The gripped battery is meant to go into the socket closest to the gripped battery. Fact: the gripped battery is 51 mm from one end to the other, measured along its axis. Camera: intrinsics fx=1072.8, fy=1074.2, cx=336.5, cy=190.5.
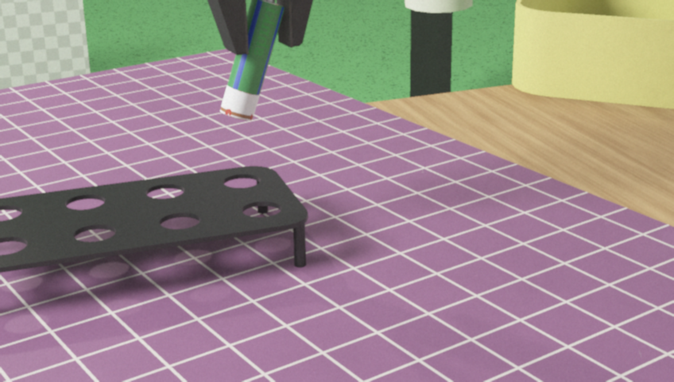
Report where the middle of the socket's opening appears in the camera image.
(241, 180)
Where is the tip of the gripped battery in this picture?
(236, 116)
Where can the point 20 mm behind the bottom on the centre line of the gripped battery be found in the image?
(249, 70)
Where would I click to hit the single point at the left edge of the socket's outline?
(223, 181)
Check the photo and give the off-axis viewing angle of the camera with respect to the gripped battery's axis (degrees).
82
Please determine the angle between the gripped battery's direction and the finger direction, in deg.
21
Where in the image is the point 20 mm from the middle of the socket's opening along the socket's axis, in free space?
(239, 138)
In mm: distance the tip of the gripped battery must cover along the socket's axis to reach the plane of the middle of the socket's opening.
32.8 mm
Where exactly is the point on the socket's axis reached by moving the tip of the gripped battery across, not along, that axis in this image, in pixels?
(238, 110)
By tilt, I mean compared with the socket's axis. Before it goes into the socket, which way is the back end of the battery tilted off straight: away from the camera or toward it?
The back end is tilted 9° away from the camera.
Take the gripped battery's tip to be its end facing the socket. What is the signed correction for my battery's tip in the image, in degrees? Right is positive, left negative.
19°
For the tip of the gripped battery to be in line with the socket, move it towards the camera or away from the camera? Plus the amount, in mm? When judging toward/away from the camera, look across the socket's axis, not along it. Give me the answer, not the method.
8.1 mm away
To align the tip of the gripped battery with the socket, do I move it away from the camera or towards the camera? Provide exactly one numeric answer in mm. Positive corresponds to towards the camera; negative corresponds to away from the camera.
-8.1
